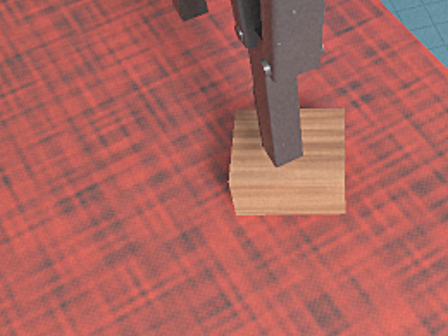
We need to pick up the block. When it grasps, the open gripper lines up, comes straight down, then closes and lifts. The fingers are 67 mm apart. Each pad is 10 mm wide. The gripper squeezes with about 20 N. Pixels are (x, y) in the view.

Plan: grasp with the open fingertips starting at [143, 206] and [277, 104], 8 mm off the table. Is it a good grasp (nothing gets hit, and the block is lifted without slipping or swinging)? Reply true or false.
false
